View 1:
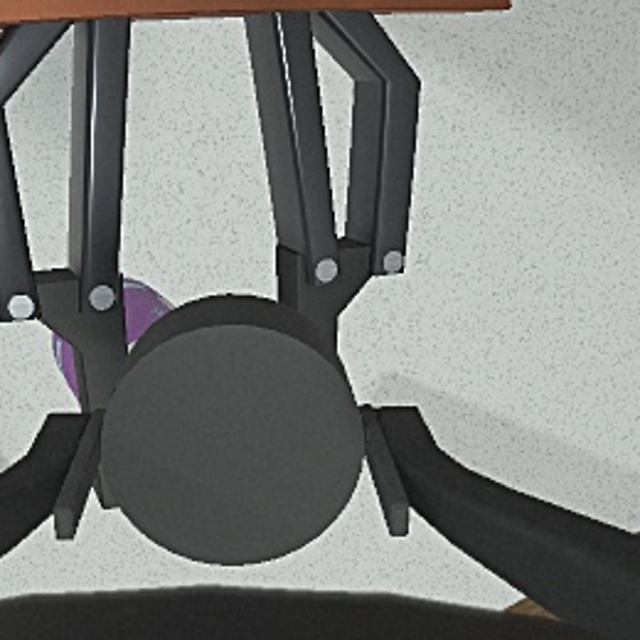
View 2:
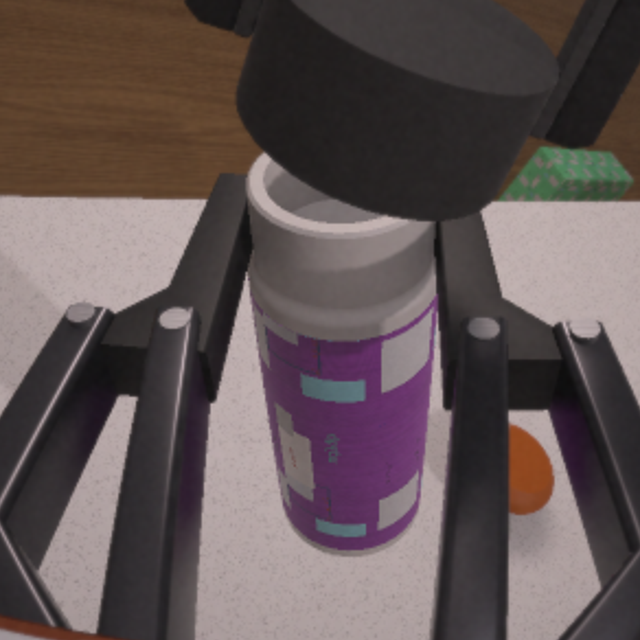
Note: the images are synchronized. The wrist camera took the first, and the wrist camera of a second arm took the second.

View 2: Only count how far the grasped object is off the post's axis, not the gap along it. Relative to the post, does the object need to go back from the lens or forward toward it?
Back from the lens, 21.3 mm.
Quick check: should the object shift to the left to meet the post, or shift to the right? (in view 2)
It should shift to the left.
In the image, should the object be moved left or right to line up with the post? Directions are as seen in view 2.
Left
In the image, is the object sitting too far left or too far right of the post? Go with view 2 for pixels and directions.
Right
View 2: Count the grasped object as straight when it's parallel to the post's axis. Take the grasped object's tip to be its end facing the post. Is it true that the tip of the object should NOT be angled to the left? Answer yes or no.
yes
